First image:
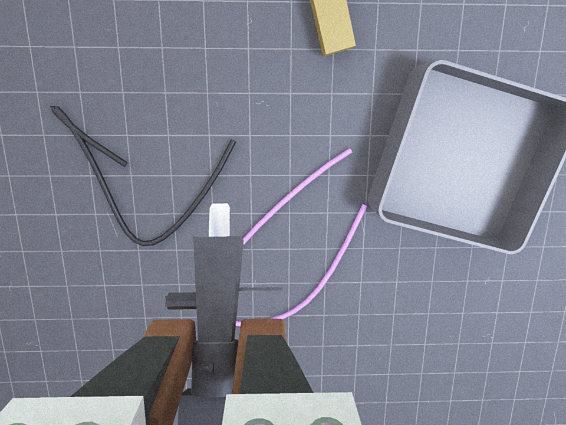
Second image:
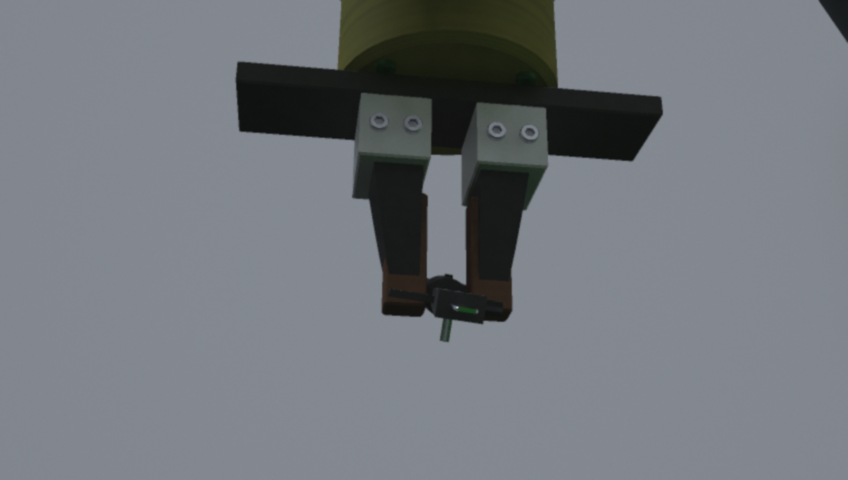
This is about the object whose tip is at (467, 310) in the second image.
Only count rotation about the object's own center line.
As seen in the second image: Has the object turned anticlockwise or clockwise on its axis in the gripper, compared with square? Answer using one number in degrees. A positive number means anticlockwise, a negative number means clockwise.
-5.3
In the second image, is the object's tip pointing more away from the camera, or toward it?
Toward
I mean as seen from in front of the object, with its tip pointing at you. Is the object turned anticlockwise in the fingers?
No
